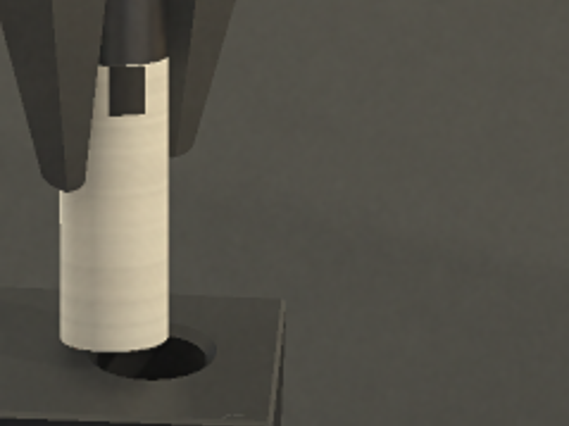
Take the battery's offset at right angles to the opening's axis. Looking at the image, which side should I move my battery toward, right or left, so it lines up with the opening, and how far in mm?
Right, 5 mm
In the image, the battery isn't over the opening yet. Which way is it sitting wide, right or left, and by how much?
Left, 5 mm
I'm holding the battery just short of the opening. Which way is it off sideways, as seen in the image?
Left.
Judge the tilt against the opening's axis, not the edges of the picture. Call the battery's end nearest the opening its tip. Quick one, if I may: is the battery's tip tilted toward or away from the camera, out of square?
Toward
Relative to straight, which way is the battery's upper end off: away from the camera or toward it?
Its upper end is off away from the camera.
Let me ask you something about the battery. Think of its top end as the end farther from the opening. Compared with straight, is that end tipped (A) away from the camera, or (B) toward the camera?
A
